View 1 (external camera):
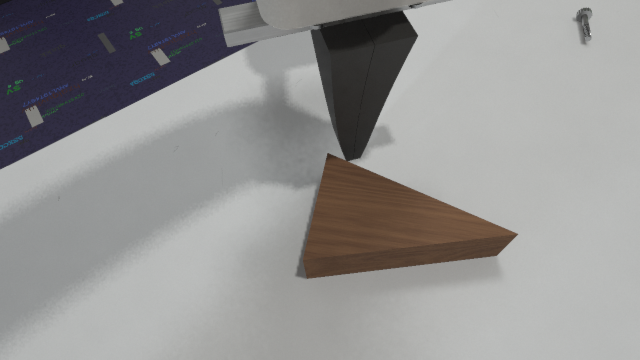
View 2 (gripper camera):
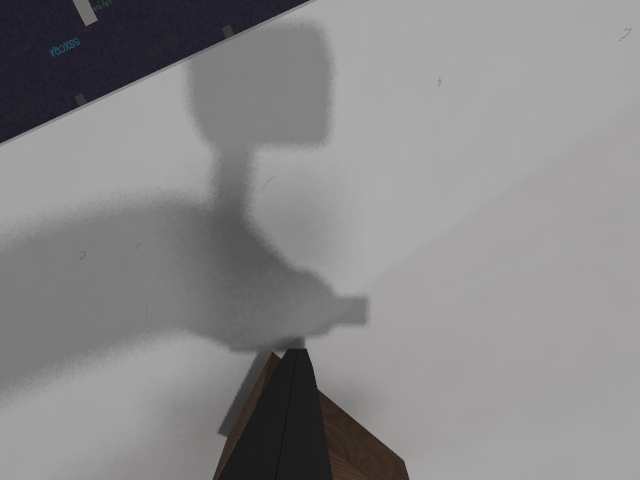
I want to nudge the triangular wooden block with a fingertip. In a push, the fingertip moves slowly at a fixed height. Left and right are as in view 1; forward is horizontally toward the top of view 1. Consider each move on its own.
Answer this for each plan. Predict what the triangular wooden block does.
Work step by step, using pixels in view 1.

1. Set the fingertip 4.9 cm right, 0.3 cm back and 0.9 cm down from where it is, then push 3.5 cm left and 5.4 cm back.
Center of mass: (377, 224)
Path: (437, 162) to (381, 256)
Looking along the push, its line passes 0.9 cm left of the center of mass.
Pushing on the left turns it clockwise.
Answer: It slides, and turns clockwise by about 45° (seen from above).

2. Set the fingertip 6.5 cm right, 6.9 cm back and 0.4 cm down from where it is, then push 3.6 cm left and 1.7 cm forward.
Center of mass: (377, 224)
Path: (498, 276) to (414, 241)
The line of the push goes through the center of mass.
The fingertip meets that side 58° from head-on, so it slides along it, and the force ends up right of the center of mass.
That turns it counterclockwise.
Answer: It slides, and turns counterclockwise by about 15° (seen from above).
